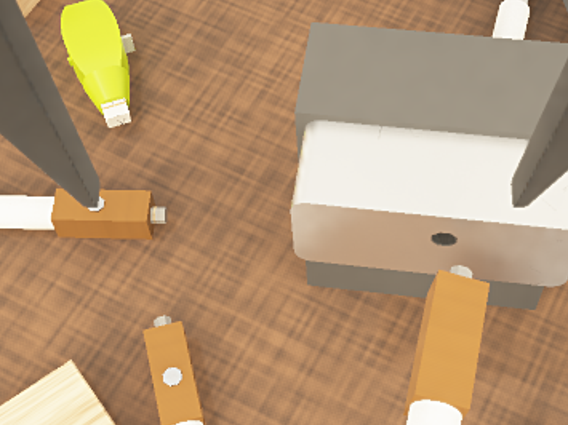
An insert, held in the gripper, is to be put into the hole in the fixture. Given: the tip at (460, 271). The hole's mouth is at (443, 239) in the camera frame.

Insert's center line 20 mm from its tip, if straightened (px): (455, 343)

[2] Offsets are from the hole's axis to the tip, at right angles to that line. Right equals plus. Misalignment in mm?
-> 4.9 mm

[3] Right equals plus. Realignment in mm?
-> -4.9 mm
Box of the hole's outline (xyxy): [432, 233, 455, 245]
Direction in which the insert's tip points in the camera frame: [0.23, -0.80, 0.55]

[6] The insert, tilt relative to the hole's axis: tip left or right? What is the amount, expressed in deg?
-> Right, 5°

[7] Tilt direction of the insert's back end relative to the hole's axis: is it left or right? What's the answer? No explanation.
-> Left

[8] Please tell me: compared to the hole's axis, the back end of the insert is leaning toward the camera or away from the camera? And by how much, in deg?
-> Toward, 5°

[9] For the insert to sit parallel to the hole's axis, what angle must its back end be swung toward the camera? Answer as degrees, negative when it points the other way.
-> -5
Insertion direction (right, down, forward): [0.14, -0.85, 0.50]
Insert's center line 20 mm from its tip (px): (448, 339)
